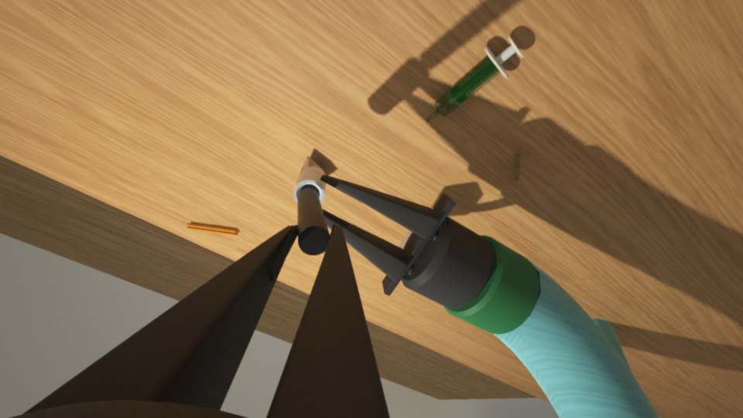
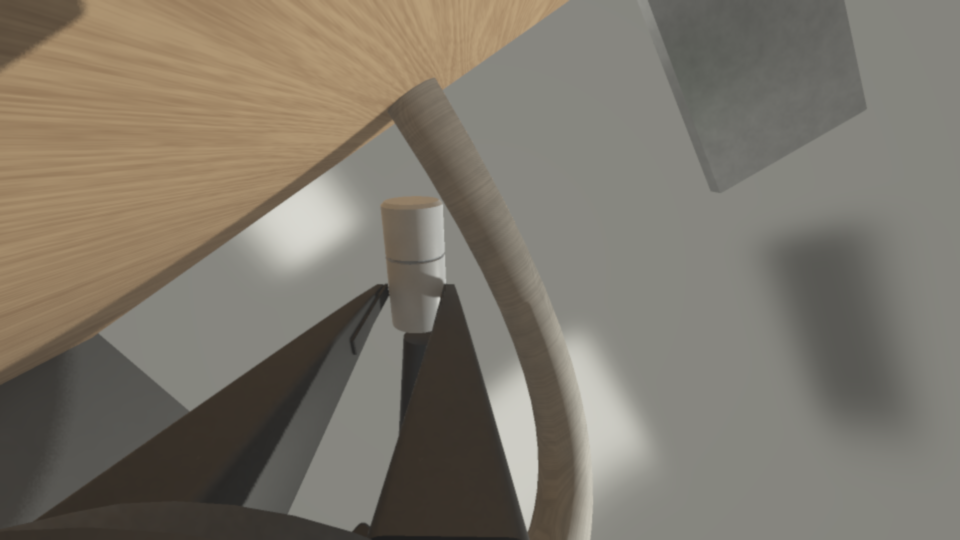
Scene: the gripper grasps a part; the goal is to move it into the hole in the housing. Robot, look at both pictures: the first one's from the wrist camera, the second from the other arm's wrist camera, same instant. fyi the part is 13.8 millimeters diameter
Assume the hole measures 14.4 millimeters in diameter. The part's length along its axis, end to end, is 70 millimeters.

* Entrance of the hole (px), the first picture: (309, 194)
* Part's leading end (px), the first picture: (308, 198)
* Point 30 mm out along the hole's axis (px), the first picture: (304, 209)
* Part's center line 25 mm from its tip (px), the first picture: (309, 209)
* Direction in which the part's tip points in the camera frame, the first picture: [-0.25, -0.30, 0.92]
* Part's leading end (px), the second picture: (421, 336)
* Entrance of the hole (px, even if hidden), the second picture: (420, 319)
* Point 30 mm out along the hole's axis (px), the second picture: (424, 383)
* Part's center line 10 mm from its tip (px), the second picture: (419, 359)
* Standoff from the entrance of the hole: 7.7 mm
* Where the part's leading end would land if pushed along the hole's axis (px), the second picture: (420, 319)
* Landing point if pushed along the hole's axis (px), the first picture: (309, 194)

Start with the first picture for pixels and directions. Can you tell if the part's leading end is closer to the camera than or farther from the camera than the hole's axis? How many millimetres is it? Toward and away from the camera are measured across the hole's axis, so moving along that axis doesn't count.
0.0 mm

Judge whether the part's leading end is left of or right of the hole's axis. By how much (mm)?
0.0 mm

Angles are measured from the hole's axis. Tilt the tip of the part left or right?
Right

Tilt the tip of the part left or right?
Right

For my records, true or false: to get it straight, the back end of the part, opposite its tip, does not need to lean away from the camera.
False

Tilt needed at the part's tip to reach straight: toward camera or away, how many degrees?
Toward, 4.8°

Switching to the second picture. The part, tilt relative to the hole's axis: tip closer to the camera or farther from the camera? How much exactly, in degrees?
3.8 degrees farther
